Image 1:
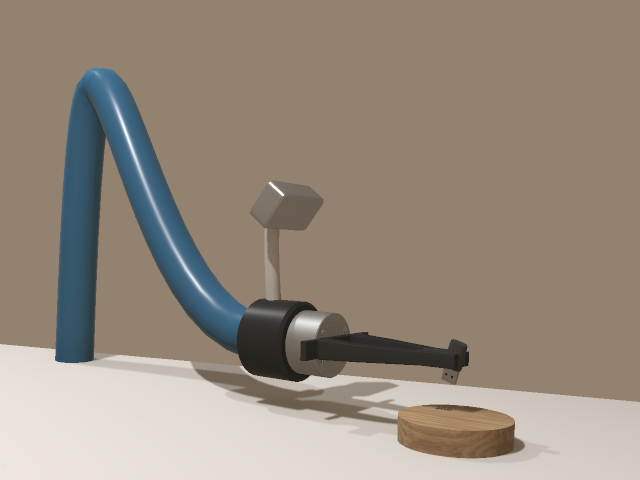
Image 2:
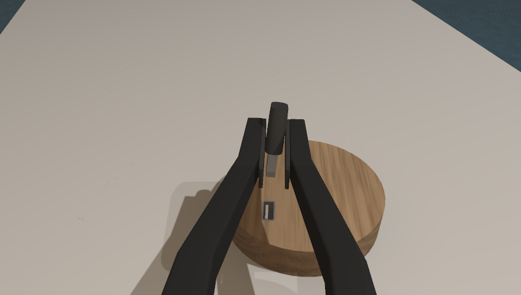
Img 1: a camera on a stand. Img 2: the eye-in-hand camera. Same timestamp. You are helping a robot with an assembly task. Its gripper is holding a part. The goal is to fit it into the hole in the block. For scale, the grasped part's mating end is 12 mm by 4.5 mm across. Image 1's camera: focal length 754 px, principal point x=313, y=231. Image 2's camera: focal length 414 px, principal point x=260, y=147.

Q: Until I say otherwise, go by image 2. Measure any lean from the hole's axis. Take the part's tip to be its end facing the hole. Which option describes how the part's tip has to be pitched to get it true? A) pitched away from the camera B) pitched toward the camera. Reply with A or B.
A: A
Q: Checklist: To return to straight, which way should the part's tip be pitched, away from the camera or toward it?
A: The tip should be pitched 17° away from the camera.
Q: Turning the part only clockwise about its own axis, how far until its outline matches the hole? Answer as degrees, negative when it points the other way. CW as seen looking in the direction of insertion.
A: 0
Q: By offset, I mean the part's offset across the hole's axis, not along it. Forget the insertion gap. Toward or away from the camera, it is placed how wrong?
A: Too far away from the camera
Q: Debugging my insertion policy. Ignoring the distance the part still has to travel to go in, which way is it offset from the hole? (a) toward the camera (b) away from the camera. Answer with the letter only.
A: b
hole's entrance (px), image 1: x=443, y=409
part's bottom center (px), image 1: x=448, y=381
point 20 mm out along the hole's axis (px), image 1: x=444, y=384
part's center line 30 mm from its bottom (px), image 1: x=457, y=347
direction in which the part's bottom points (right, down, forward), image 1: [-0.21, 0.95, 0.23]
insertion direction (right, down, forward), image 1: [-0.03, 1.00, -0.02]
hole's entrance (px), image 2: x=268, y=210
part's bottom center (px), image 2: x=270, y=172
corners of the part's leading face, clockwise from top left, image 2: x=265, y=166, x=274, y=168, x=274, y=177, x=265, y=176
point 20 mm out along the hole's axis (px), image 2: x=269, y=182
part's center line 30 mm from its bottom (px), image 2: x=278, y=114
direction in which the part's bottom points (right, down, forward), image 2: [-0.12, 0.93, 0.35]
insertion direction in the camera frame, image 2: [-0.01, 0.79, 0.61]
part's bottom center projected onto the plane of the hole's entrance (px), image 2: x=269, y=205
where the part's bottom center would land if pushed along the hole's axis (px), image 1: x=448, y=409
